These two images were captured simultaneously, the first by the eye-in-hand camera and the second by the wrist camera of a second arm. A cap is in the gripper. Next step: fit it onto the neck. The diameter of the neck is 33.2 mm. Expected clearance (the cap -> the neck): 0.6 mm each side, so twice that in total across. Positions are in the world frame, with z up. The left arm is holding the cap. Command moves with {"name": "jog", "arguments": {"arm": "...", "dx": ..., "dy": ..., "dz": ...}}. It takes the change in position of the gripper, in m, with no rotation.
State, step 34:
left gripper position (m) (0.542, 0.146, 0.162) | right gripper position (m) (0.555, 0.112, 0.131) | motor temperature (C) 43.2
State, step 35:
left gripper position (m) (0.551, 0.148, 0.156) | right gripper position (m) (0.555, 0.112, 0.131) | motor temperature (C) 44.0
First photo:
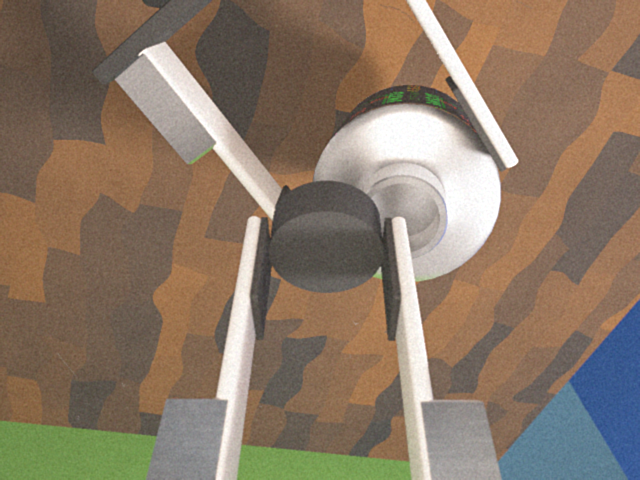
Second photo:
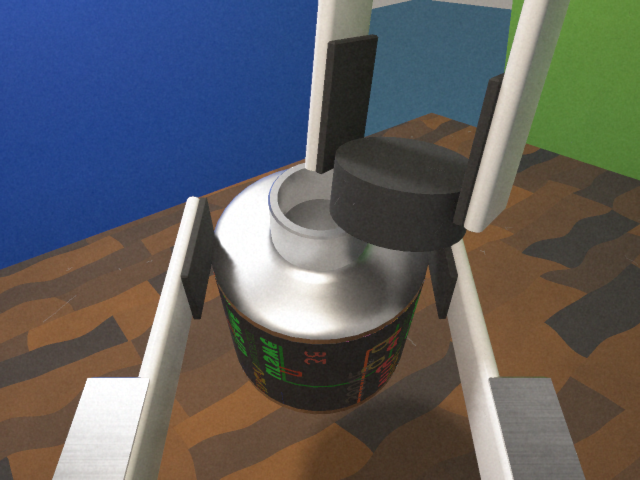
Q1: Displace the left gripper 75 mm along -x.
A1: {"name": "jog", "arguments": {"arm": "left", "dx": -0.075, "dy": 0.000, "dz": 0.000}}
